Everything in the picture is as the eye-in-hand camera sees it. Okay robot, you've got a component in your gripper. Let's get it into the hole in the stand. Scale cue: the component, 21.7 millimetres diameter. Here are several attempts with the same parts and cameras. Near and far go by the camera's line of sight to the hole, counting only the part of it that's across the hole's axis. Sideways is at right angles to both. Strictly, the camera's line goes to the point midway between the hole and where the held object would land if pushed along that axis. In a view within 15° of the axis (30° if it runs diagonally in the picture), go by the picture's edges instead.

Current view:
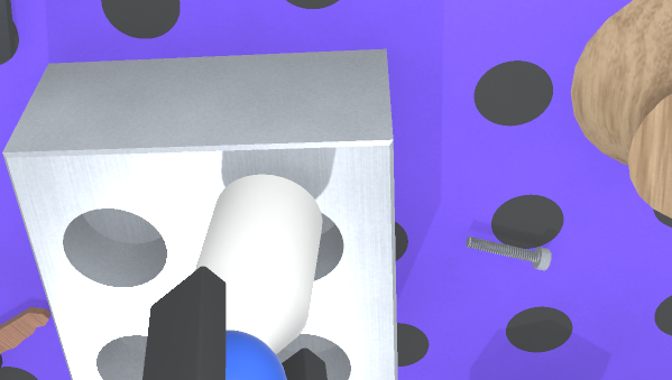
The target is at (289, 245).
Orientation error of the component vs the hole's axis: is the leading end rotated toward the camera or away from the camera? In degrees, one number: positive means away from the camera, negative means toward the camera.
1
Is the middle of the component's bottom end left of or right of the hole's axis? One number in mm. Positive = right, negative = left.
-4.9
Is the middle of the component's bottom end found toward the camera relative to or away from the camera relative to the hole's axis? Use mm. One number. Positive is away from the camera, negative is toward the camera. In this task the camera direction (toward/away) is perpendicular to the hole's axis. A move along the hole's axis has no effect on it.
-11.9
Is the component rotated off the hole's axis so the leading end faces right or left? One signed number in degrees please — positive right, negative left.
5
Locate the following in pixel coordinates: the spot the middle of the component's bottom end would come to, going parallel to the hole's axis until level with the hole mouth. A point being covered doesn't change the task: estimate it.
(270, 199)

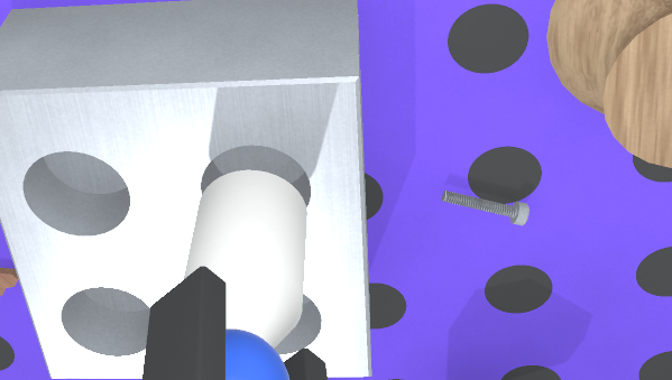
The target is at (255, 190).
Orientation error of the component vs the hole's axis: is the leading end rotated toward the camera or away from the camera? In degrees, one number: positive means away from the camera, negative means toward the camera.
0
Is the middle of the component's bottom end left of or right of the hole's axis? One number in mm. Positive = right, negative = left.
0.0
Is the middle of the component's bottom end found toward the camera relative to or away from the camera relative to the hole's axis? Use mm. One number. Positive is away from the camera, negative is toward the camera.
0.0
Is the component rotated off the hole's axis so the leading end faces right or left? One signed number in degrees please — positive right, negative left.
0
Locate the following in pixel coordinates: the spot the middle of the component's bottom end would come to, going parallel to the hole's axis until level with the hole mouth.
(255, 190)

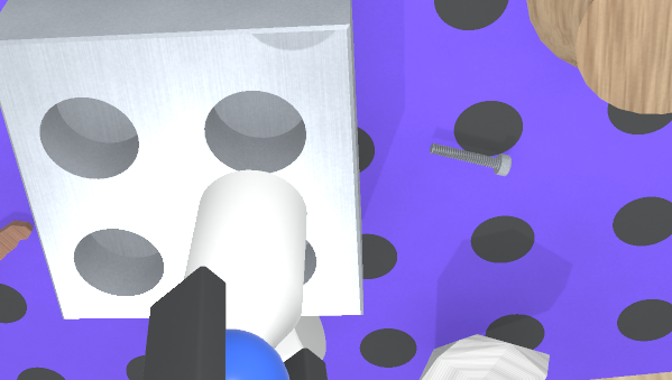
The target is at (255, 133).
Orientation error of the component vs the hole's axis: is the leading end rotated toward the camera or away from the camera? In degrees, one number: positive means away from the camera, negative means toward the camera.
0
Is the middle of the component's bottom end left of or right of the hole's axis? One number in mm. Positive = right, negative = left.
1.7
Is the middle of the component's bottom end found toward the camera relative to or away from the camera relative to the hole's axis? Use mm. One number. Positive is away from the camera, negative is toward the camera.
0.5
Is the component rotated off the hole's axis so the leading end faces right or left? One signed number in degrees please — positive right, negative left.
0
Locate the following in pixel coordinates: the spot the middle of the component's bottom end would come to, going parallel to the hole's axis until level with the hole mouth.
(262, 136)

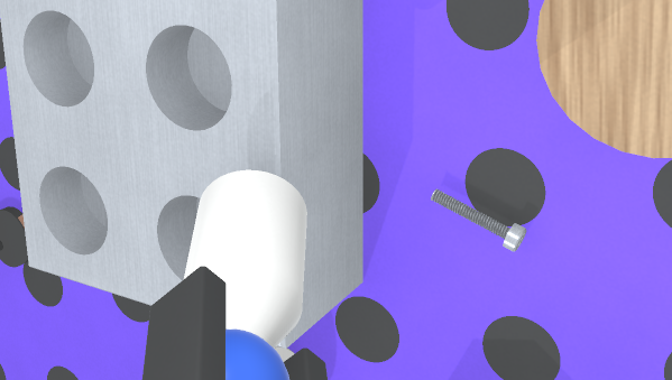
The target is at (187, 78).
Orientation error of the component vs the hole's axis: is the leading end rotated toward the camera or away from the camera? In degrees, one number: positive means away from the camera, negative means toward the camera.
17
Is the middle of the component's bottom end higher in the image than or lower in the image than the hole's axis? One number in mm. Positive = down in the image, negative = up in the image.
30.3
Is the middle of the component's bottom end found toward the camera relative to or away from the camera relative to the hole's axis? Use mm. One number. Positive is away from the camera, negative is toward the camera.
-5.8
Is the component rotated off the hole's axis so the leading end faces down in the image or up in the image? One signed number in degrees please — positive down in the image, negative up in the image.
-28
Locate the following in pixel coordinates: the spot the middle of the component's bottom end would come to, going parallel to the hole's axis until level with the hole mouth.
(270, 200)

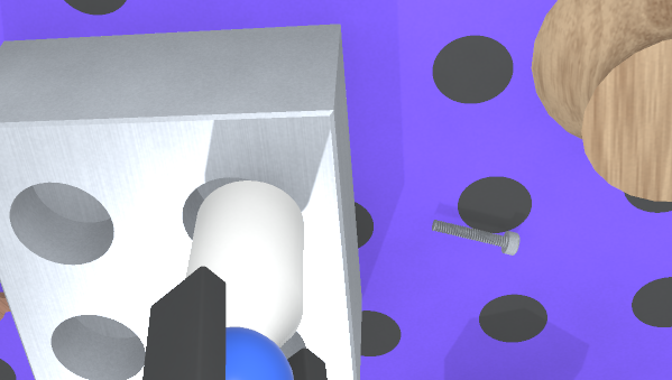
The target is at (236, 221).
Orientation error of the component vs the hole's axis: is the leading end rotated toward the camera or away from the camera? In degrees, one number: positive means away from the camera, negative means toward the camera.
5
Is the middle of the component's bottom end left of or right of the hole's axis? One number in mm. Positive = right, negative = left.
2.9
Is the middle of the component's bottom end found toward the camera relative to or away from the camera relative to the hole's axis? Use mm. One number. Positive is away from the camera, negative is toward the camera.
-3.9
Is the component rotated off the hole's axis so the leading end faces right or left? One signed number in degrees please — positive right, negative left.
-3
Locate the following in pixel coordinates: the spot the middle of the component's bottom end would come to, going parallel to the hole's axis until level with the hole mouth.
(252, 209)

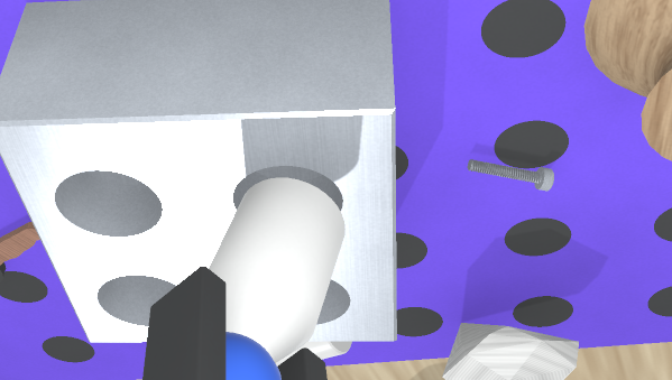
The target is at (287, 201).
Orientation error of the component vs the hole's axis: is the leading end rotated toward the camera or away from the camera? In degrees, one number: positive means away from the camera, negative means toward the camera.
13
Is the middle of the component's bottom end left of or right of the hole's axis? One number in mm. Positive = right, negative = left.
1.1
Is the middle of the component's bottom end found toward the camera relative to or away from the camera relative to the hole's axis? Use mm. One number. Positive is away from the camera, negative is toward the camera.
-2.6
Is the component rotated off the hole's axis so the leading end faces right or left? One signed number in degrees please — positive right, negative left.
13
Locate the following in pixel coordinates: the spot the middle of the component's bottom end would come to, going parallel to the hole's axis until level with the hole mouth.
(293, 193)

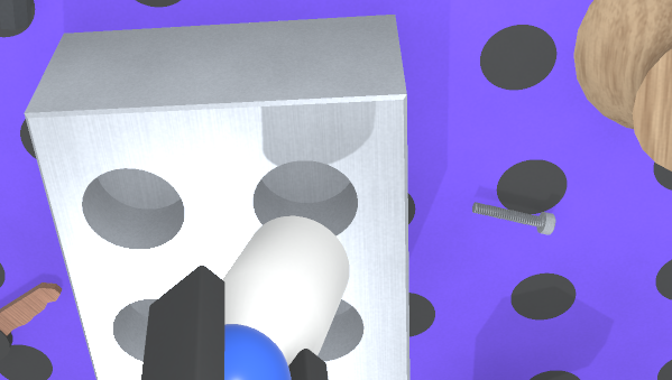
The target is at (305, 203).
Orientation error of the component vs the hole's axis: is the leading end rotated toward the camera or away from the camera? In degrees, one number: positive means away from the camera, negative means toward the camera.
15
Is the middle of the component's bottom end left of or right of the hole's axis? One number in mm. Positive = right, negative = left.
-1.2
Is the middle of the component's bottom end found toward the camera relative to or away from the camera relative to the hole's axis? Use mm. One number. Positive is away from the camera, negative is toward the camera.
3.3
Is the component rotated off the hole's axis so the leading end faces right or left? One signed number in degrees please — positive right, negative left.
13
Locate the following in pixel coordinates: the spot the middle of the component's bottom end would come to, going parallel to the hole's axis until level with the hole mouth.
(299, 214)

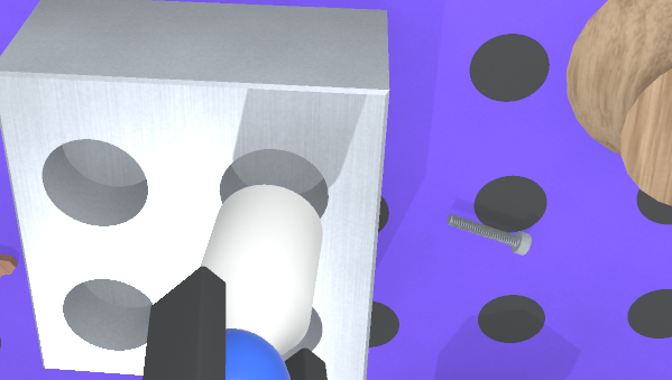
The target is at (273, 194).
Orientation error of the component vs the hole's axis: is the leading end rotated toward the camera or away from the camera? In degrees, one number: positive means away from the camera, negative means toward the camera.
3
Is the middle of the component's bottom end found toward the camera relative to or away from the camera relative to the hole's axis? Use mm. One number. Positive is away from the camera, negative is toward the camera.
2.3
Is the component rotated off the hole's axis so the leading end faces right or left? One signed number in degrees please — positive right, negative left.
3
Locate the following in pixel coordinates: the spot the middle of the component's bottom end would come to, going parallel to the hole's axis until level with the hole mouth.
(273, 203)
